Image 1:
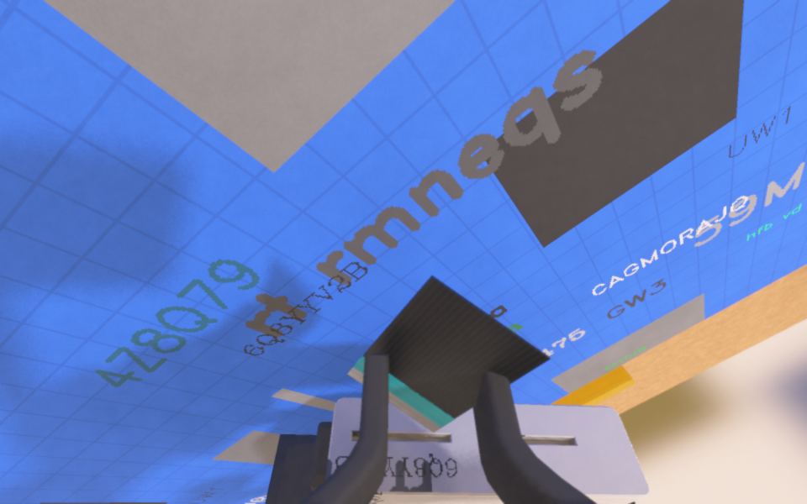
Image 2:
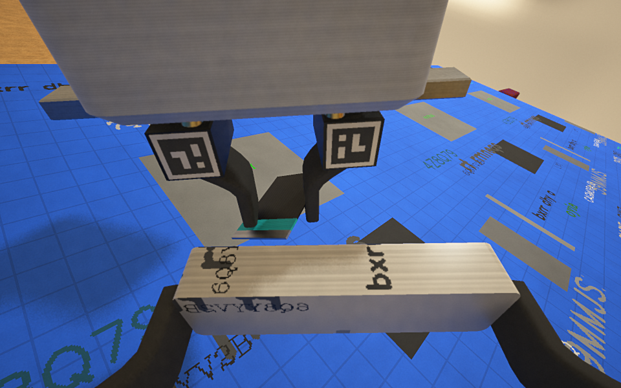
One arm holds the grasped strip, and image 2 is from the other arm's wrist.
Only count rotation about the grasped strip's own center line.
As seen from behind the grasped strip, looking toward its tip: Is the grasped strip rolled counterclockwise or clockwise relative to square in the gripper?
clockwise
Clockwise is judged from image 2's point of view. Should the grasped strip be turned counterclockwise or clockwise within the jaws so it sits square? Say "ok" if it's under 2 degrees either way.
clockwise
